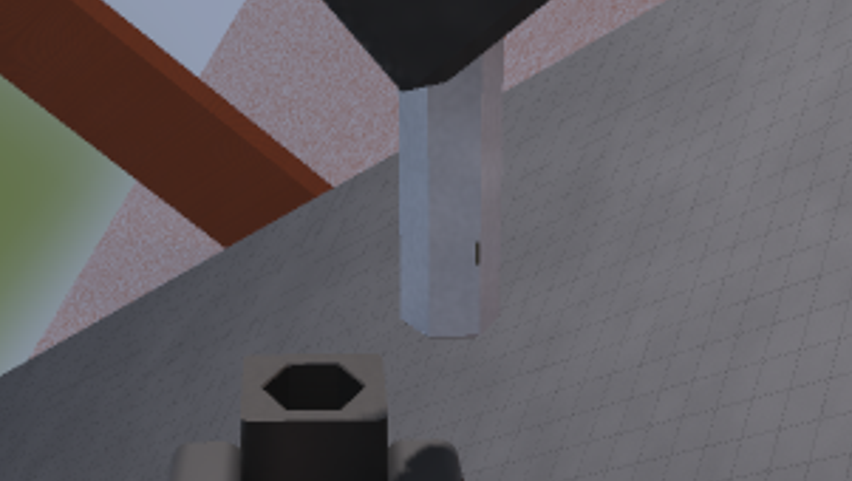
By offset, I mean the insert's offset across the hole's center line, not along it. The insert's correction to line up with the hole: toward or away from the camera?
Toward
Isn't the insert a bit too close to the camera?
No
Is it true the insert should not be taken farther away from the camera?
Yes
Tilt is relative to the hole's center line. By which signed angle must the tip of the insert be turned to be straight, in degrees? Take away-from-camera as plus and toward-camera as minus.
+3°
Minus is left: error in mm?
12.8 mm
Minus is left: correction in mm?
-12.8 mm
